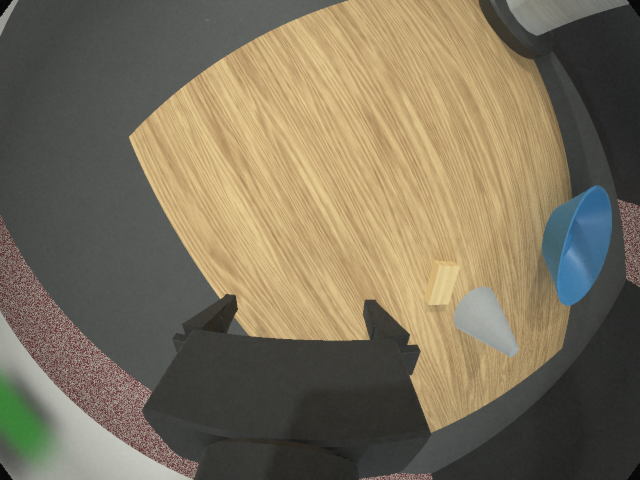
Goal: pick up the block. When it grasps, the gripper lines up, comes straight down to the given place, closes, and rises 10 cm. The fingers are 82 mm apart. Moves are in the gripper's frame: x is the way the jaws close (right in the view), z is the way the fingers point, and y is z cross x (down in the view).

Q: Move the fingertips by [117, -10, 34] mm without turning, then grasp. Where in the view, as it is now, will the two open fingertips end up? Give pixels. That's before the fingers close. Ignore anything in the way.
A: [401, 271] and [483, 269]

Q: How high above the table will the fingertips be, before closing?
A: 4 mm

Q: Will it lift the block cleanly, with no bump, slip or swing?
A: Yes

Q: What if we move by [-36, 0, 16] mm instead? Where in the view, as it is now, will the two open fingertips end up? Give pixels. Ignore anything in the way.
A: [198, 287] and [307, 294]

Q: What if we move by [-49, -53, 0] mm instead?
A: [161, 222] and [284, 224]

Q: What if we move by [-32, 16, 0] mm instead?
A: [199, 317] and [313, 326]

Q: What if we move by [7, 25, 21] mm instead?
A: [258, 316] and [364, 319]

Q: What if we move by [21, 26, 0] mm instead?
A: [271, 336] and [387, 337]

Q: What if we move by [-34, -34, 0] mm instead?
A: [183, 251] and [310, 257]

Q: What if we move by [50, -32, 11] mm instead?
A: [314, 253] and [435, 255]
